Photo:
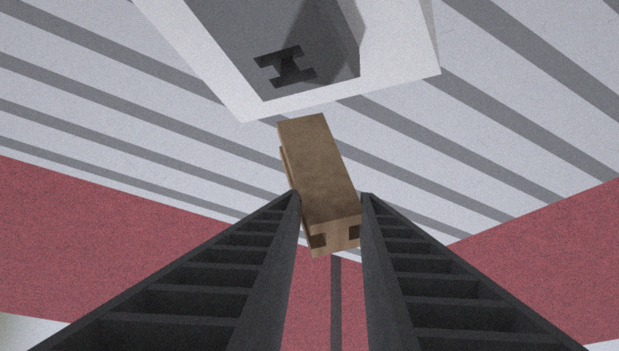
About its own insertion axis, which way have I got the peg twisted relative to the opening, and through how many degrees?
Clockwise, through 22.2 degrees.

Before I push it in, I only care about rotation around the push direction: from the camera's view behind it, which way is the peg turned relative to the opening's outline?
Clockwise

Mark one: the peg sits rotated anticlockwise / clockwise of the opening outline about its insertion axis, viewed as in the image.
clockwise

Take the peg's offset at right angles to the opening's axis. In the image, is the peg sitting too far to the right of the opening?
Yes

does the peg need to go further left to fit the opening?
yes

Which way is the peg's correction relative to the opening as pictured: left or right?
Left

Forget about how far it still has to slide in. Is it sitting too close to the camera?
No

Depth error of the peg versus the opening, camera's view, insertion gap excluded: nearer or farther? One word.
farther

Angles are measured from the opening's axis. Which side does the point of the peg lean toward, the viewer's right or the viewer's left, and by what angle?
The viewer's left, 14.9°

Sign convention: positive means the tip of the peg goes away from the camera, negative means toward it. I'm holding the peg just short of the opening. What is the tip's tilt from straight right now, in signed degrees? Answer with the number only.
13.5

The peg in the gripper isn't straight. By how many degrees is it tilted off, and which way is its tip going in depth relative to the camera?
13.5°, tip away from the camera

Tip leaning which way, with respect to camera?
Away from the camera.
